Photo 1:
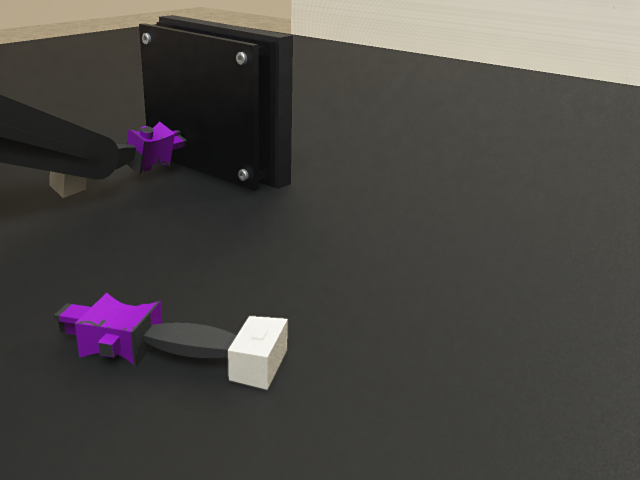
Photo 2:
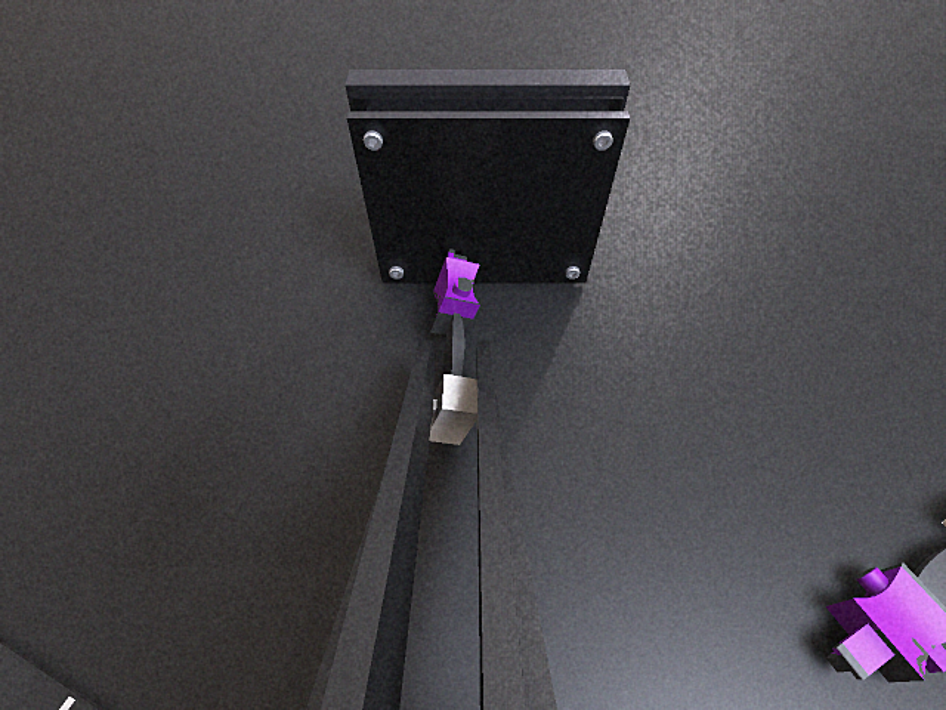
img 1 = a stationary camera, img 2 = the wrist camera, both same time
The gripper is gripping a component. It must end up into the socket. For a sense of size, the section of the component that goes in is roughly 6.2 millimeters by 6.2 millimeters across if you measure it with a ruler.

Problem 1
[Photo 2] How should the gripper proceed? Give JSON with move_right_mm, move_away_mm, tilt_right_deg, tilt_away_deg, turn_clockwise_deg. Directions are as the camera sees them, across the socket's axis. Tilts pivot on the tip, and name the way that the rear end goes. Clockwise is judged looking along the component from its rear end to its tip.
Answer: {"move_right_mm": -1.8, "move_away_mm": -0.8, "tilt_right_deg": 0, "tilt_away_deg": 0, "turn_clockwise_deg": -18}
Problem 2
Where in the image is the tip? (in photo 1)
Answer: [181, 139]
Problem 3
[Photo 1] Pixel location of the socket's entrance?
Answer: [179, 136]
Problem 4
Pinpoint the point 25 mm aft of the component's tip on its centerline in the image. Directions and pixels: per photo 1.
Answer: [133, 152]
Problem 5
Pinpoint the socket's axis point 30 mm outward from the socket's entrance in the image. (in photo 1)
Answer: [121, 151]
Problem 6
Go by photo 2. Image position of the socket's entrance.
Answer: [450, 254]
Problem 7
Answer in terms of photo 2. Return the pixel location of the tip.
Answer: [456, 257]
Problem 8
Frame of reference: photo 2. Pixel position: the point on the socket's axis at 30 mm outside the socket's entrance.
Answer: [447, 330]
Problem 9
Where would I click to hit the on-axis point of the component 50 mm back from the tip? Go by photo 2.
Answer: [452, 395]
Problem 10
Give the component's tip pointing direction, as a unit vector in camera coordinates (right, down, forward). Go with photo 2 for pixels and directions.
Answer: [0.00, -0.82, 0.57]
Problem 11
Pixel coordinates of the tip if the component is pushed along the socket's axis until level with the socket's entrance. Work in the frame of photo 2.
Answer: [456, 256]
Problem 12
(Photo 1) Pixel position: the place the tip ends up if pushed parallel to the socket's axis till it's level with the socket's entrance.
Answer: [182, 139]
